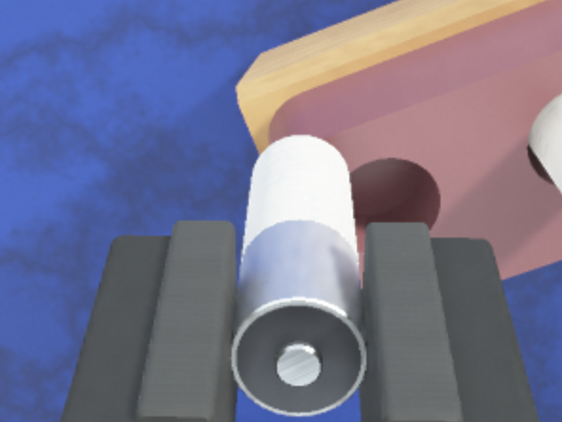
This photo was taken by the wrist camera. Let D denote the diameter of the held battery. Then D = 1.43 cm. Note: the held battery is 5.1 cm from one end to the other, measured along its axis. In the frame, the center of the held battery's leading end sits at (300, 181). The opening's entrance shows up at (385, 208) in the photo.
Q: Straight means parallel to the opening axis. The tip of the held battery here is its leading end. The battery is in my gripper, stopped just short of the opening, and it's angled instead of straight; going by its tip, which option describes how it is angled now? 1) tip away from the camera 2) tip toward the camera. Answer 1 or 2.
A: 1
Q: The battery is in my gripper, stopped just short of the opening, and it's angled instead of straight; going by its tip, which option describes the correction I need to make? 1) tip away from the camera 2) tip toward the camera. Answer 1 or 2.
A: 2
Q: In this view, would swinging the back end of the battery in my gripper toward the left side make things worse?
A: Yes
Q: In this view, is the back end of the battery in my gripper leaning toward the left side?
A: Yes
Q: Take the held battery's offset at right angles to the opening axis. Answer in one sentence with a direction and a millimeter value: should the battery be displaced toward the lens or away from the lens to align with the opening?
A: It should be displaced 10.7 mm away from the lens.
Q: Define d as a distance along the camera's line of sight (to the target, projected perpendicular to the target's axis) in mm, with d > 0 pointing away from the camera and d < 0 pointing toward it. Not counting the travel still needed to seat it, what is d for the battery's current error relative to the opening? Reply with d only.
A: -10.7
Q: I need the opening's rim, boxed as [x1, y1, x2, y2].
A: [330, 158, 440, 255]
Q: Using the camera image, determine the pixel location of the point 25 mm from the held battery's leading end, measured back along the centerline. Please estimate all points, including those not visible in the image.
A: (299, 254)
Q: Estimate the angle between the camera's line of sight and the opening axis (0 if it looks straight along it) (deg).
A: 31.8°
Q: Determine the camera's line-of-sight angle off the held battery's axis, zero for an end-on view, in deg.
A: 21.5°
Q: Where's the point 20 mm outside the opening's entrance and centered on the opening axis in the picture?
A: (411, 280)
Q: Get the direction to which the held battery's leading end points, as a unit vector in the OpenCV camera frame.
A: [0.05, -0.45, 0.89]
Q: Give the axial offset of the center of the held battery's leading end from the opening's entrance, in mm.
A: 3.2 mm
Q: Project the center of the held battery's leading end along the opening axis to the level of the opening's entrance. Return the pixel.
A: (298, 170)
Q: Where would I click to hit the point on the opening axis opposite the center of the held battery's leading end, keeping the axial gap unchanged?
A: (389, 218)
